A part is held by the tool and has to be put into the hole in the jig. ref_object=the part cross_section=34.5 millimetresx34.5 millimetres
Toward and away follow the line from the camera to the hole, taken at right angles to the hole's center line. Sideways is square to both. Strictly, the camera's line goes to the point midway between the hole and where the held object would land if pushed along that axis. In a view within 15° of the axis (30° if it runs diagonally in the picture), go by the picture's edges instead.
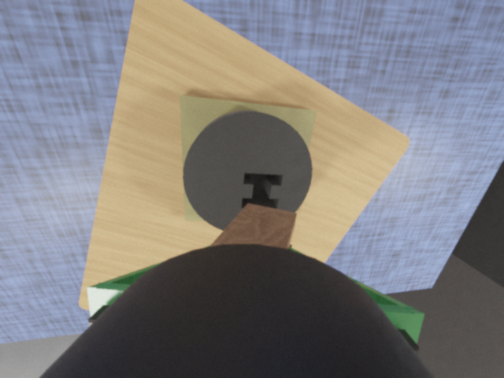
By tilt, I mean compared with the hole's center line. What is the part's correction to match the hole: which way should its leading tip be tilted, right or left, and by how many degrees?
Left, 24 degrees
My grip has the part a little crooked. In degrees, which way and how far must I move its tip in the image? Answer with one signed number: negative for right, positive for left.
24°
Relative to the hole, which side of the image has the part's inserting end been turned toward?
Right
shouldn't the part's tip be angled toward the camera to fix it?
yes
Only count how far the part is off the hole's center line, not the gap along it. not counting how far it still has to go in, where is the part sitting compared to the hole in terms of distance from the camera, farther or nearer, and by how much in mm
farther, 3 mm
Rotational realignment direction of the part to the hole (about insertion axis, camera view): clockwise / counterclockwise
clockwise
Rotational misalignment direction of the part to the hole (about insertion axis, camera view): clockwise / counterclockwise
counterclockwise
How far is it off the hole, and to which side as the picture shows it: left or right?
6 mm to the left
